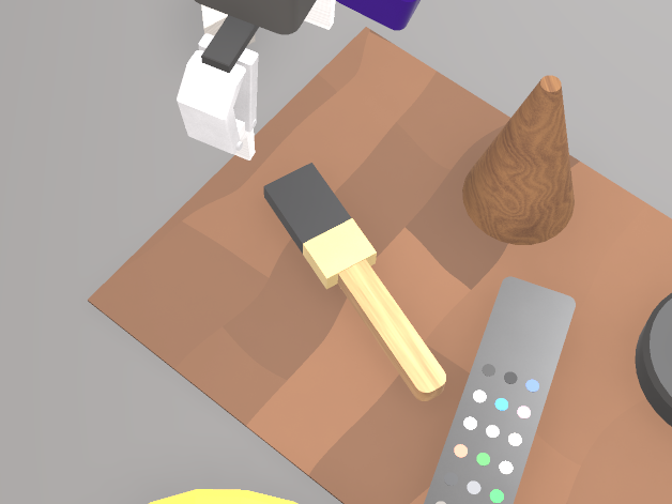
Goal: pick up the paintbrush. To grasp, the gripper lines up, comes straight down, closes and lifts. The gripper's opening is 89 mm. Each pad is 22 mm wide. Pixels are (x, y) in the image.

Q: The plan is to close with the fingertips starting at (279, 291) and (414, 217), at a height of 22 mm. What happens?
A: The fingers miss it, and close on air.
